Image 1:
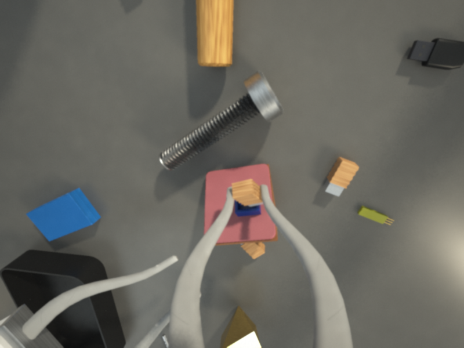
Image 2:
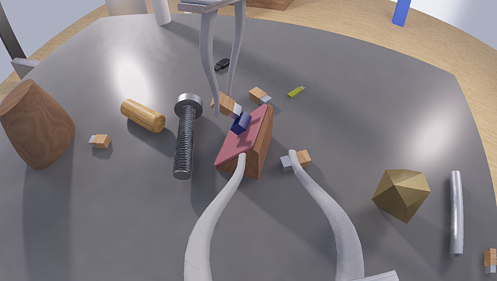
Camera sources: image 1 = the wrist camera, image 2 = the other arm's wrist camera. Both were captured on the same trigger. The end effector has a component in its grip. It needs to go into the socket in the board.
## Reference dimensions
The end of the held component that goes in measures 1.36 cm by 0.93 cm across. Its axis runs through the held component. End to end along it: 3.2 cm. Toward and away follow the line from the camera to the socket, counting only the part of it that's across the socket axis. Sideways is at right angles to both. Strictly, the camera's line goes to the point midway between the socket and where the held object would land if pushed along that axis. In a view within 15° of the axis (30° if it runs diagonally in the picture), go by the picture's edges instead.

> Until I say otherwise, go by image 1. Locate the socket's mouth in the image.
x=246, y=202
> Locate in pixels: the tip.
x=257, y=199
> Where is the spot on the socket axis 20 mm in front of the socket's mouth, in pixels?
x=241, y=193
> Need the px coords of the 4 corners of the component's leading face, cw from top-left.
x=249, y=196, x=264, y=193, x=265, y=203, x=250, y=206
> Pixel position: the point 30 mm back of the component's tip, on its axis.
x=242, y=189
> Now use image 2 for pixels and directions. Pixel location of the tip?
x=238, y=113
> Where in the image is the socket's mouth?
x=236, y=119
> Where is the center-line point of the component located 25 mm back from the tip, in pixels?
x=220, y=102
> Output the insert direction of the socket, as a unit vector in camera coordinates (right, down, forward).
[0.74, 0.56, 0.37]
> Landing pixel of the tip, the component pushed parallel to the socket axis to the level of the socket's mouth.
x=239, y=114
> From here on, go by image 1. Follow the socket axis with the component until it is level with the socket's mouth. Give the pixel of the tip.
x=257, y=200
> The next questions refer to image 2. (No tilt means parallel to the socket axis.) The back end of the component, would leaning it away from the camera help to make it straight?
Yes
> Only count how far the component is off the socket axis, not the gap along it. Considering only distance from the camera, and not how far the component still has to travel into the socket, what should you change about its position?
Move it closer to the camera
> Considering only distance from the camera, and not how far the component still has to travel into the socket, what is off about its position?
It is too far from the camera
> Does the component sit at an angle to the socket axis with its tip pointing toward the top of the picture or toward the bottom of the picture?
Up
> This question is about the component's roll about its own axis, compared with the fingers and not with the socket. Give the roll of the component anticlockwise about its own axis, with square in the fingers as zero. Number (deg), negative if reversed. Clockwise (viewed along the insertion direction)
1
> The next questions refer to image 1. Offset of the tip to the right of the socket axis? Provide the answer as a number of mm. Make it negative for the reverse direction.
9
